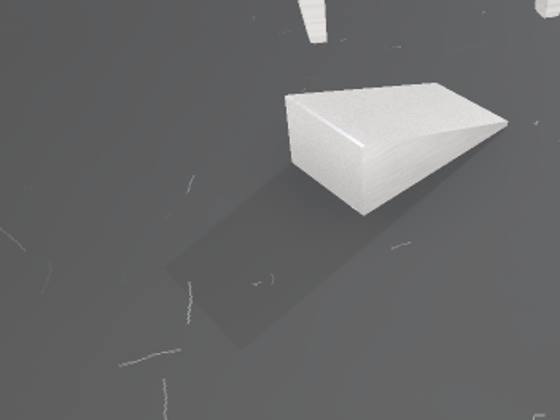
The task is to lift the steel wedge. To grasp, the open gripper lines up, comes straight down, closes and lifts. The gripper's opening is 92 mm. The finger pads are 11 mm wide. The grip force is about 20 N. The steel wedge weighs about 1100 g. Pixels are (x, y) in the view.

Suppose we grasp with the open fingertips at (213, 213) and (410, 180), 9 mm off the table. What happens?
A finger hits the steel wedge on the way in.
